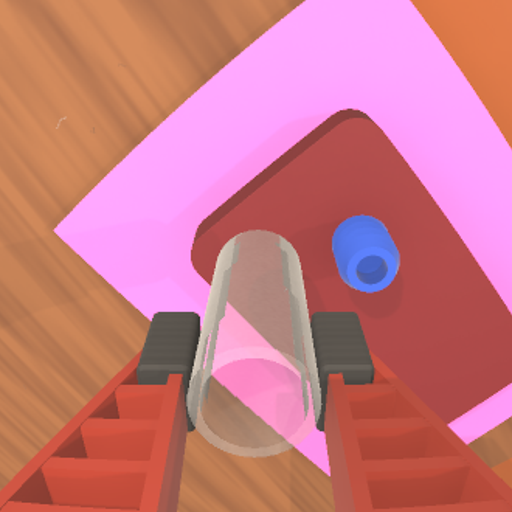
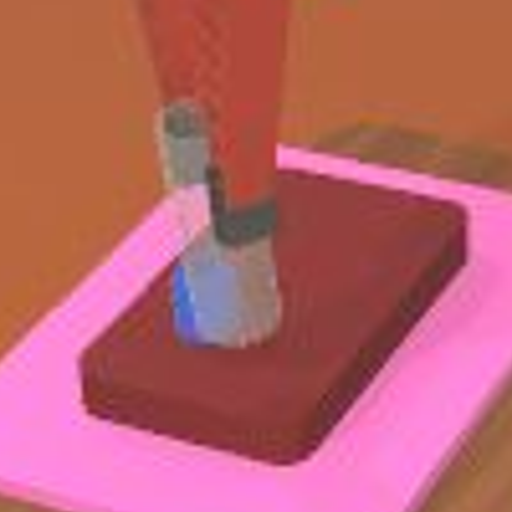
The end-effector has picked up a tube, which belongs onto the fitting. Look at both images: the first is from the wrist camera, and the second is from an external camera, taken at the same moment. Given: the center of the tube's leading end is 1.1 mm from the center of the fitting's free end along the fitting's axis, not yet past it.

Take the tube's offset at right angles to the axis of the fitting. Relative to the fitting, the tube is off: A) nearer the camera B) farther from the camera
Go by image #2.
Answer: A
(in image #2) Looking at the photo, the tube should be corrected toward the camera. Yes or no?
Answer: No
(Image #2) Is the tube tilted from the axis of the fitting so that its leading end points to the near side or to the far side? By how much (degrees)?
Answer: 2° to the far side
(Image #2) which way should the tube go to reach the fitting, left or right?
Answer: left
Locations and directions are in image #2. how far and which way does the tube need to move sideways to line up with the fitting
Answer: 6 mm left
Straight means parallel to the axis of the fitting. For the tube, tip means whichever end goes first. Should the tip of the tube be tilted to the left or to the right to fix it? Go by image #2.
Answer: The tip should be tilted to the left.
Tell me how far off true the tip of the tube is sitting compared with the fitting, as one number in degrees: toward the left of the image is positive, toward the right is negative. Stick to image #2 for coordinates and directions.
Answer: -5°
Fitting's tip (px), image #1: (371, 270)
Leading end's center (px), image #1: (258, 270)
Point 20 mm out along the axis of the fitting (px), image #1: (393, 323)
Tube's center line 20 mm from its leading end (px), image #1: (256, 315)
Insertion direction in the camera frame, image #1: [-0.02, -0.51, 0.86]
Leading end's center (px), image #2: (239, 320)
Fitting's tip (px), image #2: (202, 266)
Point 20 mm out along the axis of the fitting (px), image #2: (193, 178)
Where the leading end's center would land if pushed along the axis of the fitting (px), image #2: (239, 324)
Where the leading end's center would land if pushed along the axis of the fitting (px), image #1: (258, 267)
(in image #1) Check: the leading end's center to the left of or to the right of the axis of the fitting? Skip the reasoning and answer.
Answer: Left
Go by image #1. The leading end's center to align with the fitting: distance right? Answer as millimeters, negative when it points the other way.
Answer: +21
